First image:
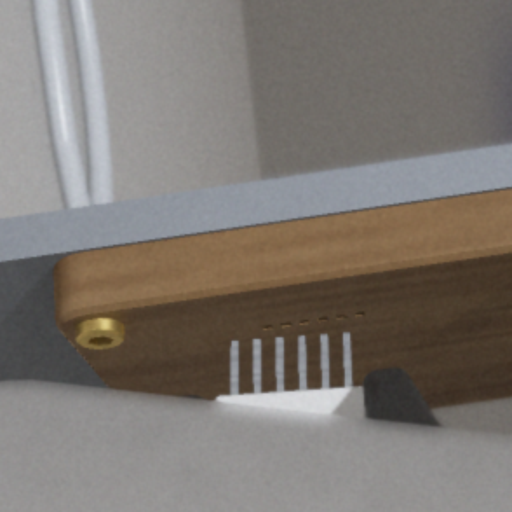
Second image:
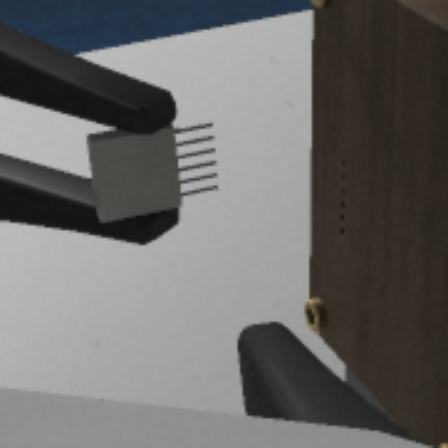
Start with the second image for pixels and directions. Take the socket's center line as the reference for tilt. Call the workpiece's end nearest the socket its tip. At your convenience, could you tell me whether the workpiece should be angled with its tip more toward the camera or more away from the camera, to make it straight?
Away
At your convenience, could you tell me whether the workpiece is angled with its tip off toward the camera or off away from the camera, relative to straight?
Toward
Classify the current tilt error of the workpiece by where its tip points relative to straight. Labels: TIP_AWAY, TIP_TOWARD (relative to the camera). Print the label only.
TIP_TOWARD
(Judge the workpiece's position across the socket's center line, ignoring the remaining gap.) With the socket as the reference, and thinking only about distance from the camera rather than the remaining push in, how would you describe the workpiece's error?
Further from the camera than the target
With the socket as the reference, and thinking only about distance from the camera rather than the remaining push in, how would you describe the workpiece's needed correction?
Closer to the camera
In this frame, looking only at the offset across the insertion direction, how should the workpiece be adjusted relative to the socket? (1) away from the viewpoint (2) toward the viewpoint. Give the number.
2
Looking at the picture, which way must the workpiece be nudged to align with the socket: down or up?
Down
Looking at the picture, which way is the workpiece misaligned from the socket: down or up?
Up
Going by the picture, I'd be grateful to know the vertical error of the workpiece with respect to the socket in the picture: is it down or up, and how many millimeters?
Up, 12 mm
